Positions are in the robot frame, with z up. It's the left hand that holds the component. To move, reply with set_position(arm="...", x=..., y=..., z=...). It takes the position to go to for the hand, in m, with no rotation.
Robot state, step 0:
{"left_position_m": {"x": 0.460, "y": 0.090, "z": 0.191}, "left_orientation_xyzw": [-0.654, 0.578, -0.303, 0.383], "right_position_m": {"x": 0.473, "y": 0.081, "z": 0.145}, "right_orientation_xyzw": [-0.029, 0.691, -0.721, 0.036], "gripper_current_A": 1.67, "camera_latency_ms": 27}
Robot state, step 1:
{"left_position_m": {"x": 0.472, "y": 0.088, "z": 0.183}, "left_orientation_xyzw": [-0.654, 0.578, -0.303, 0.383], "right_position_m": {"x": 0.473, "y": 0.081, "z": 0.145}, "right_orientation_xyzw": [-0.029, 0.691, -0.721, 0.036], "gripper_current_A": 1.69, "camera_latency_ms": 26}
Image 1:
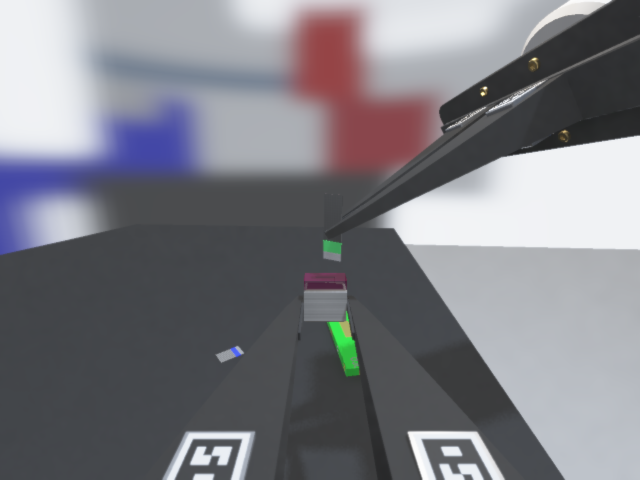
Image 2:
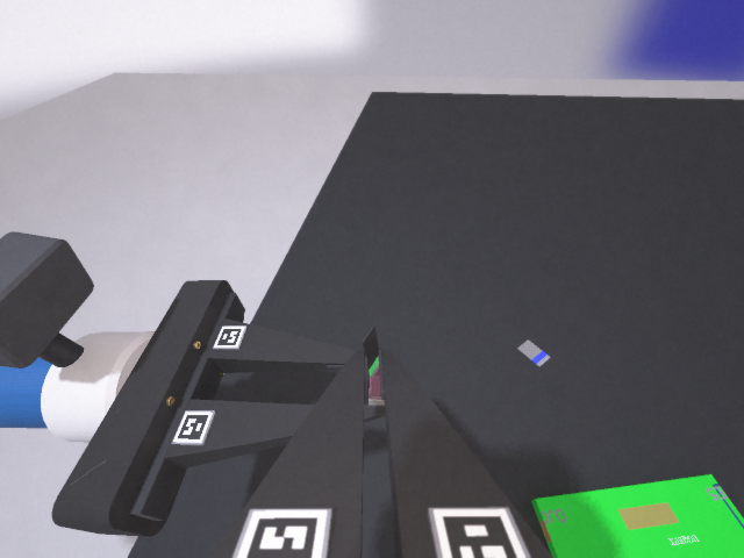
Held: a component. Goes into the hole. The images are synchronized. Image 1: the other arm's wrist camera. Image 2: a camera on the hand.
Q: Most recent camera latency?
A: 26 ms
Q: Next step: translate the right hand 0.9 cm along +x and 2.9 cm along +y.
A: set_position(arm="right", x=0.482, y=0.110, z=0.145)
